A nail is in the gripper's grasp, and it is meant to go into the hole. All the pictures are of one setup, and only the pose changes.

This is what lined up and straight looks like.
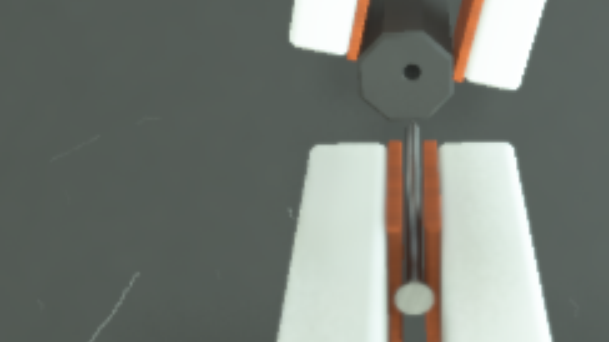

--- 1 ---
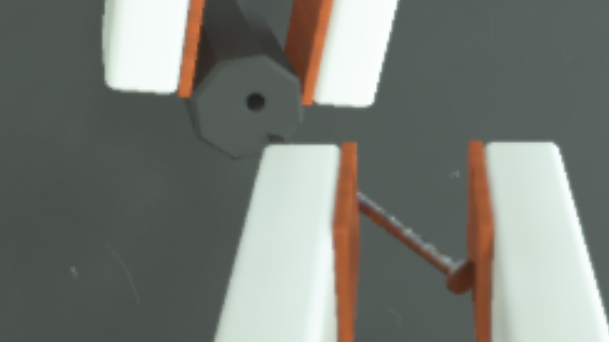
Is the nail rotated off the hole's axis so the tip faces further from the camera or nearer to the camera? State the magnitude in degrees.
5.8° nearer
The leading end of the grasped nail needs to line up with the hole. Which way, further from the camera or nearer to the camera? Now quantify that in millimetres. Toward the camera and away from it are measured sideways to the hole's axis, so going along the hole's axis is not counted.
4 mm nearer
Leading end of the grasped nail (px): [267, 134]
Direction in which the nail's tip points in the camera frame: [-0.65, -0.38, 0.66]
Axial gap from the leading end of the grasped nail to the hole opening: 7 mm

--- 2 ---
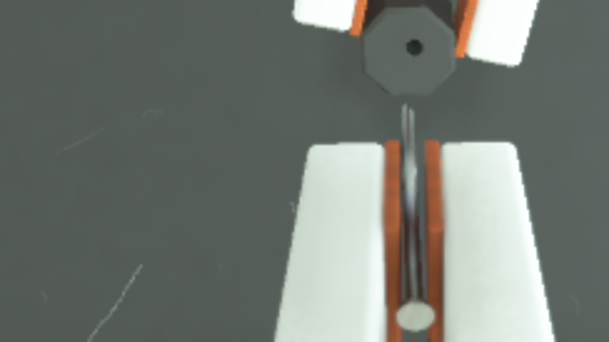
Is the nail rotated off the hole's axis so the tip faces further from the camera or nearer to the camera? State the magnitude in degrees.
8.4° nearer
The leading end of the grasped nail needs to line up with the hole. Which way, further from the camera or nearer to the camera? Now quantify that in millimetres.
0 mm
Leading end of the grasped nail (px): [406, 103]
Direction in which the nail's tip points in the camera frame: [-0.10, -0.58, 0.81]
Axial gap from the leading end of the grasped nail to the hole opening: 30 mm

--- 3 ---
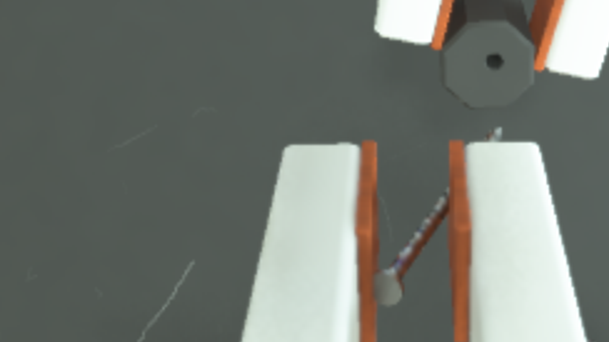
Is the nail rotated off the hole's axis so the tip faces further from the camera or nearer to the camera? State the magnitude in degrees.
5.6° further
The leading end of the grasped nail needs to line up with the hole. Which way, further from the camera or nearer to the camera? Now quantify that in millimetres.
1 mm nearer
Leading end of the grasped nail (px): [500, 127]
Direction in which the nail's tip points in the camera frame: [0.28, -0.43, 0.86]
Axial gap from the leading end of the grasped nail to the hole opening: 30 mm

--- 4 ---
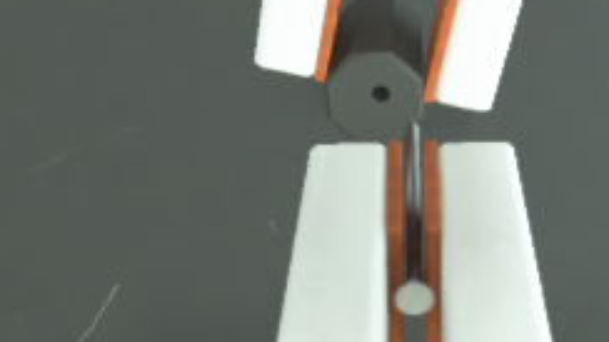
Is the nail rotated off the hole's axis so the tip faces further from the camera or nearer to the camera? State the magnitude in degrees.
0.3° further
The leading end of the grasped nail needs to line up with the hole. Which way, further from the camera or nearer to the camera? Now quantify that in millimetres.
3 mm further
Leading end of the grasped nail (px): [412, 120]
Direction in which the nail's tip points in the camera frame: [-0.08, -0.47, 0.88]
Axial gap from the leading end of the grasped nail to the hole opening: 18 mm

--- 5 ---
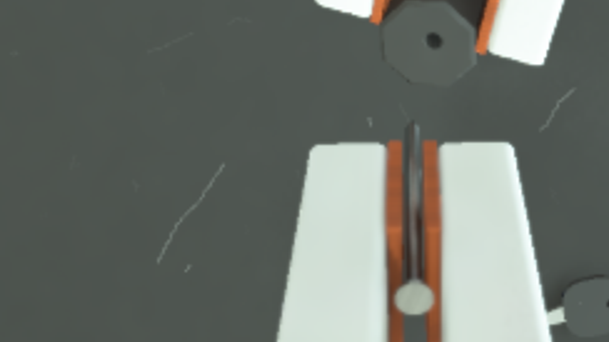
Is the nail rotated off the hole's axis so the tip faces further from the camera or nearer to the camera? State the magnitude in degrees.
11.3° further
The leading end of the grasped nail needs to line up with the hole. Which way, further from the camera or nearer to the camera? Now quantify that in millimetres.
3 mm nearer
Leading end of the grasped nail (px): [412, 120]
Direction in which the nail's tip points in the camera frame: [-0.08, -0.47, 0.88]
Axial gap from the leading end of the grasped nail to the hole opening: 26 mm

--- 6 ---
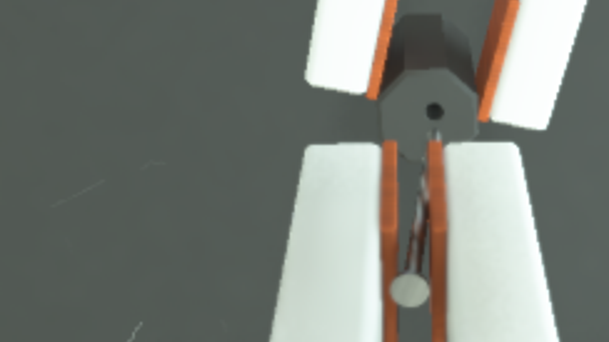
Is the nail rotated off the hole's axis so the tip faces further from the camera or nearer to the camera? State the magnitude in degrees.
0.7° further
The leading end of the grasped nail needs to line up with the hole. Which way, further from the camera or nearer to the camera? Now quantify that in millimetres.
0 mm
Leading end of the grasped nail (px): [435, 128]
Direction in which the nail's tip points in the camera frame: [0.00, -0.43, 0.90]
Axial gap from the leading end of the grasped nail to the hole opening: 9 mm

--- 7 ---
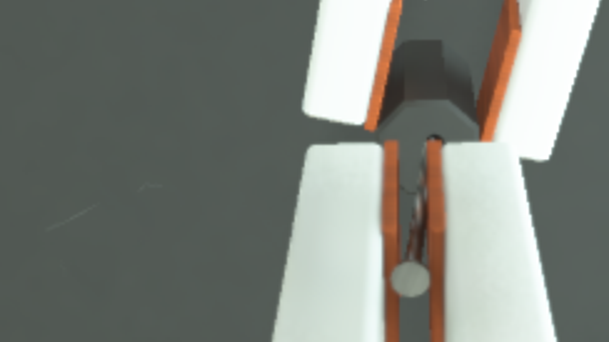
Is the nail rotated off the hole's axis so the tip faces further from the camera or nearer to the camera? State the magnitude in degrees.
4.2° further
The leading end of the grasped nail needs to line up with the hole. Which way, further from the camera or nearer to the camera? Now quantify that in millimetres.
2 mm further
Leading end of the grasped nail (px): [431, 138]
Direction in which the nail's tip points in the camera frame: [-0.01, -0.37, 0.93]
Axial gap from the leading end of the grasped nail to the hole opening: 2 mm
